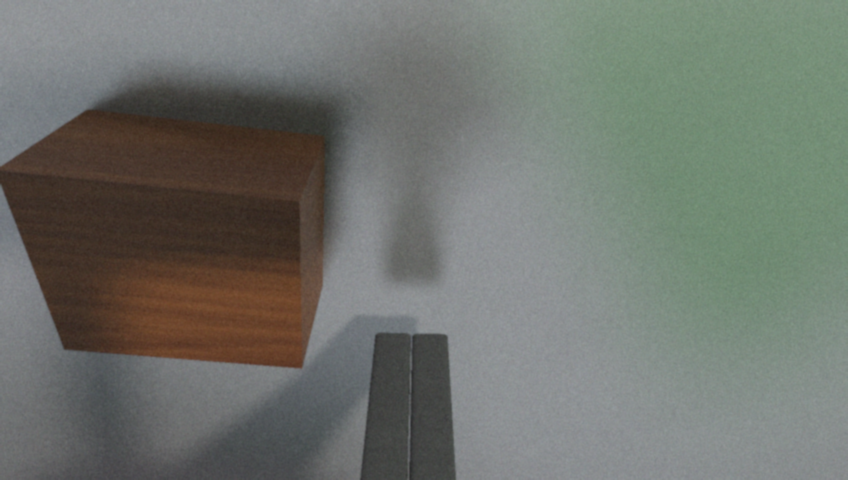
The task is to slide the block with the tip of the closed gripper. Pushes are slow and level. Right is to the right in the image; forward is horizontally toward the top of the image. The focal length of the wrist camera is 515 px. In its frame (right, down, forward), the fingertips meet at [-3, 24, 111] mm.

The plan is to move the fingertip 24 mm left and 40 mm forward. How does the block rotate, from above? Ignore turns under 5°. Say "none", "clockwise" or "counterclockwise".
counterclockwise

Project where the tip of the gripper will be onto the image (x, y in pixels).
[267, 185]
